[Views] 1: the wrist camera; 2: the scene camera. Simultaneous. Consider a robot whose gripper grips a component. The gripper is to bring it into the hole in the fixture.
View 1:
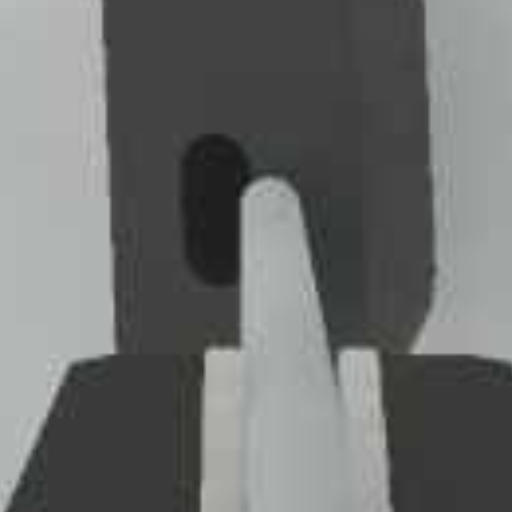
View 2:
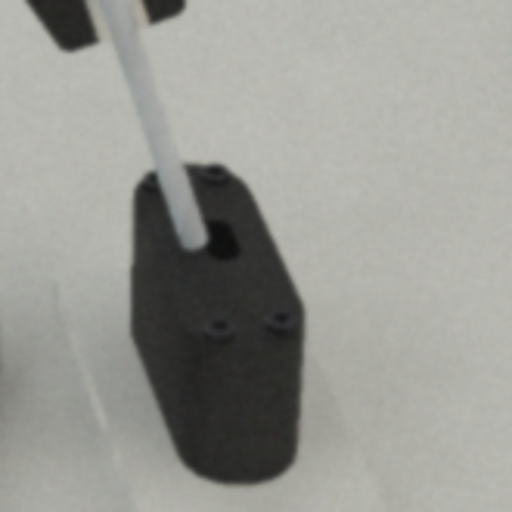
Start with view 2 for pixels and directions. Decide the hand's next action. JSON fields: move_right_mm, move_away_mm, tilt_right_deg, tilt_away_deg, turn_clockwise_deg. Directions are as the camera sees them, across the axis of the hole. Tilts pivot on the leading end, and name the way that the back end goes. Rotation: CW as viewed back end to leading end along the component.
{"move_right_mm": 5.0, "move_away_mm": -1.1, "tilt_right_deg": 15, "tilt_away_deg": 10, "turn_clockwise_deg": -2}
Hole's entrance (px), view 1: (217, 210)
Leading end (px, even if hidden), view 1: (270, 247)
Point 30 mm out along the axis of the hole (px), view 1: (75, 343)
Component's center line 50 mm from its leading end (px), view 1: (290, 460)
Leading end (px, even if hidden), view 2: (190, 230)
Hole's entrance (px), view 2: (219, 239)
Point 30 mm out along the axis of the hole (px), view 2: (225, 94)
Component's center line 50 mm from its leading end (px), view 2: (119, 19)
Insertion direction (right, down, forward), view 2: [0.05, 0.82, 0.57]
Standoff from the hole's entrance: 0.0010 m
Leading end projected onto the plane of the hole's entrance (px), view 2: (190, 234)
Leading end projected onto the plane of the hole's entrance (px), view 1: (273, 243)
